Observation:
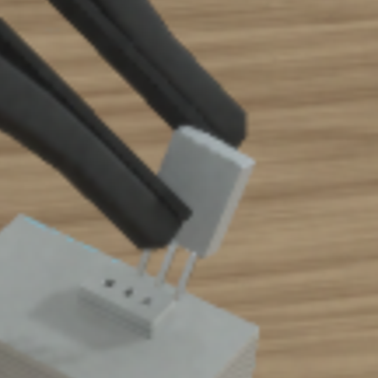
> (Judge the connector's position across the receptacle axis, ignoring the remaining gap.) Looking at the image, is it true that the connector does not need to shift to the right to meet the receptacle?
Yes
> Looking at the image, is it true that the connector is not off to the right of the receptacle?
No
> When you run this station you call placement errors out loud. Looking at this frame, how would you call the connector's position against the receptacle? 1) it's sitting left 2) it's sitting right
2
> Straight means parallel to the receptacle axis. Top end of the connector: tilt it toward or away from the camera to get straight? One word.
toward
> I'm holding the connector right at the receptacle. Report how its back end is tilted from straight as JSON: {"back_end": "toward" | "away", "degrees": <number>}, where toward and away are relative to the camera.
{"back_end": "away", "degrees": 14}
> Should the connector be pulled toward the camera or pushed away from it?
pushed
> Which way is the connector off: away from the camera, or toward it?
toward
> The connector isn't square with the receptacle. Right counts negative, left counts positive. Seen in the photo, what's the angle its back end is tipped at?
-16°
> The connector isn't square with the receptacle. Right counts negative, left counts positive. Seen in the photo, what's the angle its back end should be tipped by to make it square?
16°
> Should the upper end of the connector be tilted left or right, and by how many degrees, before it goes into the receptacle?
Left, 16 degrees
